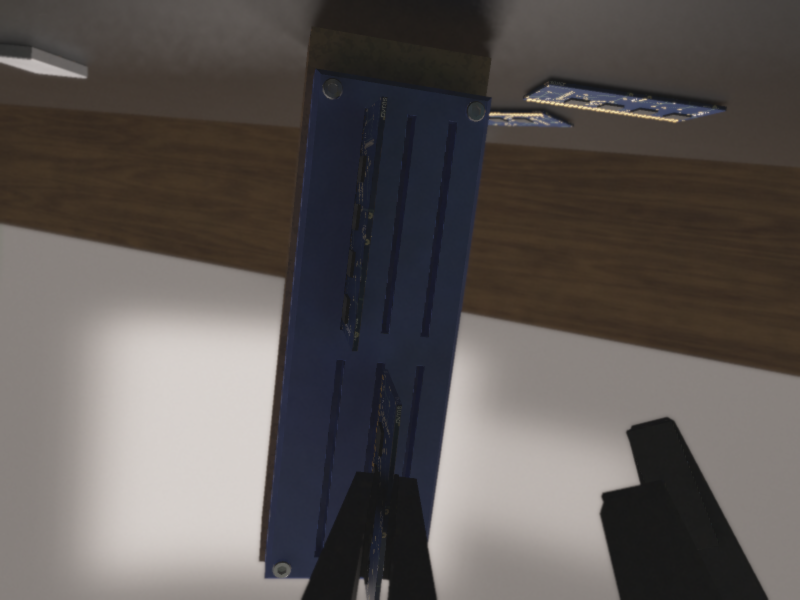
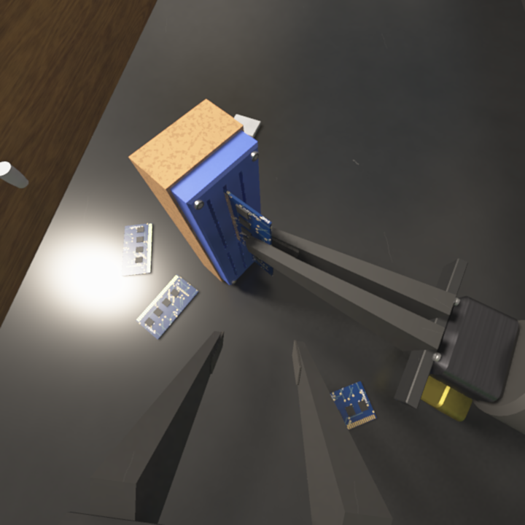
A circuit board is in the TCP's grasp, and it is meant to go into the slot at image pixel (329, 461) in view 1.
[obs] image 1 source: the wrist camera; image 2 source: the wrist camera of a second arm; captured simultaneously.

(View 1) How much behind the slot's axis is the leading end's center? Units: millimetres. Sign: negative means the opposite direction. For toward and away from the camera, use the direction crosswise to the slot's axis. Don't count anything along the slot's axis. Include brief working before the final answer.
View 1: leading end at (374, 467), slot at (329, 461)
View 2: leading end at (232, 218), slot at (245, 204)
Let g be the gap along the axis, d the offset away from view 1's camera, and s the offset to the right in view 1
s ≈ 13.8 mm
In view 1 it looks 5.2 mm out along the axis: 0.42 g + 0.91 d - 0.07 s = 5.2
In view 2 it looks -1.2 mm out along the axis: 0.9 g - 0.43 d - 0.02 s = -1.2
Solving: g = 1.8 mm, d = 5.9 mm
Answer: 5.9
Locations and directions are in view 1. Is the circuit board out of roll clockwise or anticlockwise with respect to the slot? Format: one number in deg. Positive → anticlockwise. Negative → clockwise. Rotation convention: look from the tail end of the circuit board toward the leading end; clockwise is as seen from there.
1
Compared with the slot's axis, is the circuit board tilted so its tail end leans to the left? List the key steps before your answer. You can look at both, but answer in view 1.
Leading end at (374, 467)
30 mm back along its center line: (384, 513)
If it were straight, that would be at (389, 513)
The difference has a component of 5.2 px to the left
At about 3.51 px/mm, that's 5.2 / 3.51 = 1.5 mm
Its tail end leans asin(1.5 / 30) = 3° that way, so its leading end points to the right
Answer: Yes
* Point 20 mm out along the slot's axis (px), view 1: (334, 489)
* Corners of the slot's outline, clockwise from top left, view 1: (336, 361), (344, 361), (322, 555), (314, 555)
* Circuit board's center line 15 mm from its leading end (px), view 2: (248, 230)
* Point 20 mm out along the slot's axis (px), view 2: (265, 220)
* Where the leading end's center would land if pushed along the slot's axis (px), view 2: (230, 217)
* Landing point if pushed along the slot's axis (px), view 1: (373, 465)
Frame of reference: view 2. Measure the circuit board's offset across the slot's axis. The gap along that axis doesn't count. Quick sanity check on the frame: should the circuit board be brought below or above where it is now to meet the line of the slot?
Above
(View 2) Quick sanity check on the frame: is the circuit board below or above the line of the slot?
Below
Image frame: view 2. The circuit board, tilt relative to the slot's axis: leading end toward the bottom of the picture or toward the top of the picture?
Down
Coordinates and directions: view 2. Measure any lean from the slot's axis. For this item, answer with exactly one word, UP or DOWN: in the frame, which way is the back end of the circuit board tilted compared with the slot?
UP
